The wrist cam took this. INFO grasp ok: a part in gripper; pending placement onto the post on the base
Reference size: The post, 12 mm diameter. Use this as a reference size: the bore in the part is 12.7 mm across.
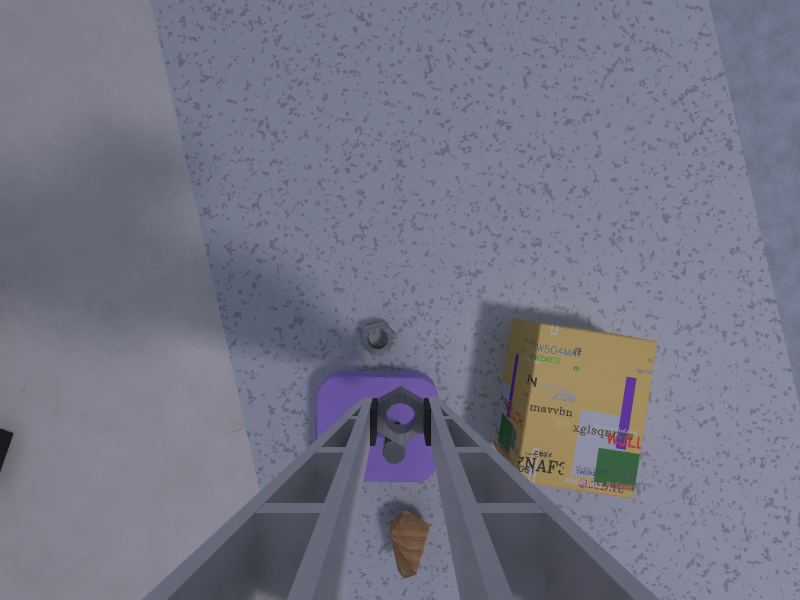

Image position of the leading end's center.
[400, 410]
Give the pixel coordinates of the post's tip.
[394, 452]
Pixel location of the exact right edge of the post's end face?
[405, 453]
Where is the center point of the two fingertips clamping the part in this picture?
[400, 414]
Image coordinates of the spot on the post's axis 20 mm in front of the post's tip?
[393, 472]
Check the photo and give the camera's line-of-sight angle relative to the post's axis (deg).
24°
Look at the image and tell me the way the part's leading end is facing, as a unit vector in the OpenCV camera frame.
[0.00, 0.00, 1.00]
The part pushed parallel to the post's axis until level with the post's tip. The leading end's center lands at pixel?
[400, 396]
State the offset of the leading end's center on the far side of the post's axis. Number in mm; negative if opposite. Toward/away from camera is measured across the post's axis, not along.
-28.5
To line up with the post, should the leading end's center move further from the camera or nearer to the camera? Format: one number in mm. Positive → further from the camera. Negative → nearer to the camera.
28.5
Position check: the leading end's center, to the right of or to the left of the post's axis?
right
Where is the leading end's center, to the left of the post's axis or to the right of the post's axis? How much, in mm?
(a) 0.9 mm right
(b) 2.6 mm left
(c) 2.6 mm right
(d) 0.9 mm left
c
